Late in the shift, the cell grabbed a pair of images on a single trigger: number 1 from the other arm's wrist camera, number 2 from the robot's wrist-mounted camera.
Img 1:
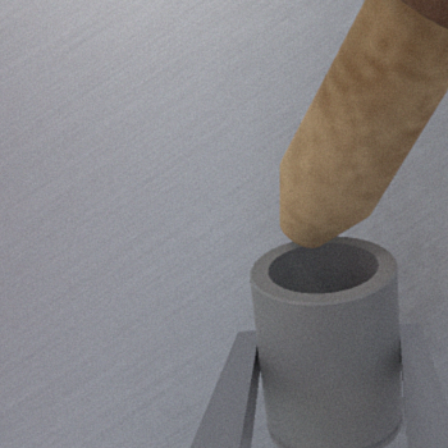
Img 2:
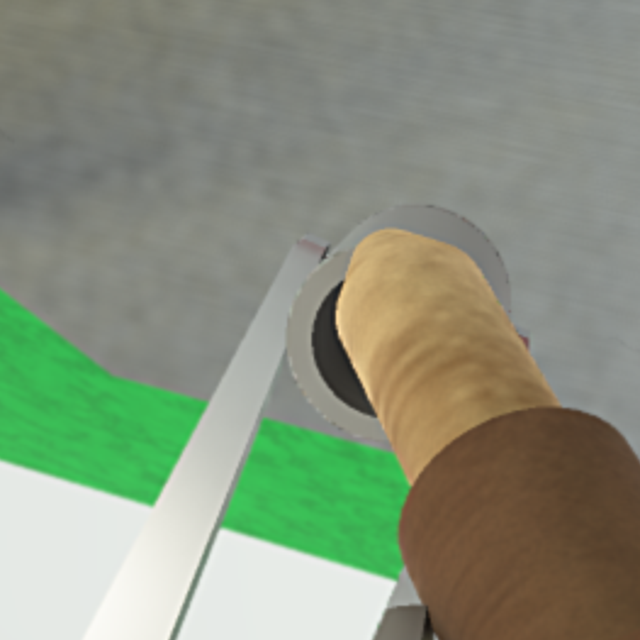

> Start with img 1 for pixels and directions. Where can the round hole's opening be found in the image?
[323, 267]
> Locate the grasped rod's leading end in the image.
[301, 230]
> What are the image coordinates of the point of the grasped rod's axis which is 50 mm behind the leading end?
[422, 18]
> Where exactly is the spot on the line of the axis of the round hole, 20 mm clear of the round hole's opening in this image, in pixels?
[315, 168]
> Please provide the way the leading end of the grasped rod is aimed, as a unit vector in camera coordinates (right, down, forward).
[-0.46, 0.68, 0.58]
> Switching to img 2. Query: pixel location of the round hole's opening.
[389, 344]
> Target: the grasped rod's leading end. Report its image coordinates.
[386, 260]
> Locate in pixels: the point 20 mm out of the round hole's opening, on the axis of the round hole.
[368, 377]
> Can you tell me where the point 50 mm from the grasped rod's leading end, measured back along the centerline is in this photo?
[505, 482]
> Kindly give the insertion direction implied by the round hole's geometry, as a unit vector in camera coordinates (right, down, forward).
[-0.03, -0.31, 0.95]
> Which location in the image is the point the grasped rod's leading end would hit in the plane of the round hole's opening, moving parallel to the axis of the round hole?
[389, 257]
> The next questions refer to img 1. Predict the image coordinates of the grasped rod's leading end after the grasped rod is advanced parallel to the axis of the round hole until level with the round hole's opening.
[303, 243]
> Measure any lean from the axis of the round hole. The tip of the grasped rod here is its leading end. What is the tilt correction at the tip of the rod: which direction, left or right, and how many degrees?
Right, 28°
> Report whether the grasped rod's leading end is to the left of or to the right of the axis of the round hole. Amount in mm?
Left, 3.6 mm
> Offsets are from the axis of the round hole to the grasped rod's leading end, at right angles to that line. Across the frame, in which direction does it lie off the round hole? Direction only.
left
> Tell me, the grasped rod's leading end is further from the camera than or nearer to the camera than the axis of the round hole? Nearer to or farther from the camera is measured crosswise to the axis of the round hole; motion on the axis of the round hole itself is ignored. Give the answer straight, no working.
Further
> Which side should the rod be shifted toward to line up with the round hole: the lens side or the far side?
the lens side
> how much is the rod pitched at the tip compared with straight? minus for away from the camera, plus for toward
-14°
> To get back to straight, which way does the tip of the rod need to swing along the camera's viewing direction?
Toward the camera
